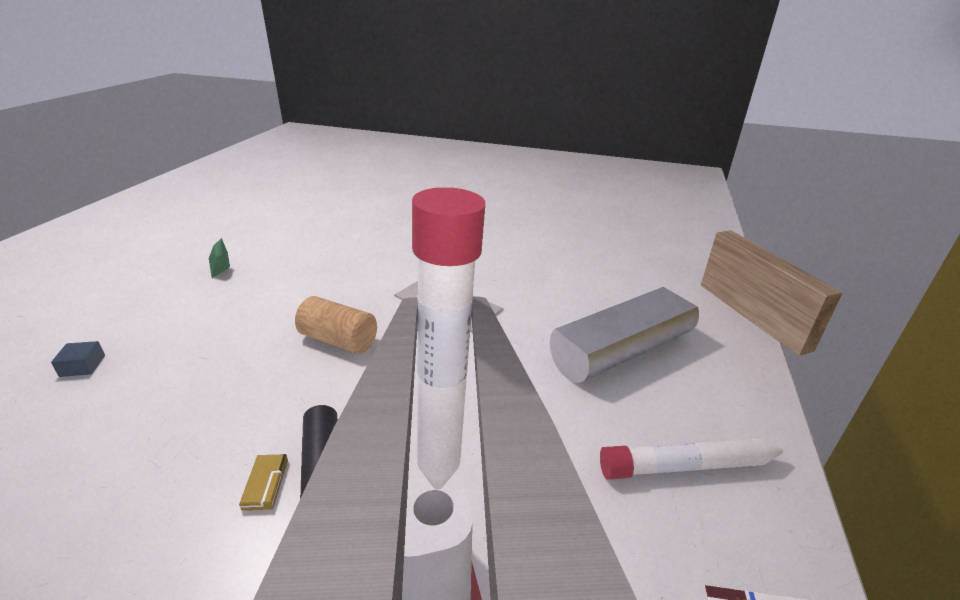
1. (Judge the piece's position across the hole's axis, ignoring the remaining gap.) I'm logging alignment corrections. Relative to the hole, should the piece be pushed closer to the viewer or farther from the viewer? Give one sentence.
It should be pushed farther from the viewer.

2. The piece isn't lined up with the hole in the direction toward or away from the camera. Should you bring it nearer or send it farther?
Farther

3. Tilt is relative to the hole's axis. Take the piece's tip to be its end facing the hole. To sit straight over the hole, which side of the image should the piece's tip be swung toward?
Right

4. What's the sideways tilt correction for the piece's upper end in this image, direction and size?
Left, 3°

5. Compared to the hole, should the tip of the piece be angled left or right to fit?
Right.

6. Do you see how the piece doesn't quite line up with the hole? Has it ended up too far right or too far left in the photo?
It's ended up too far right.
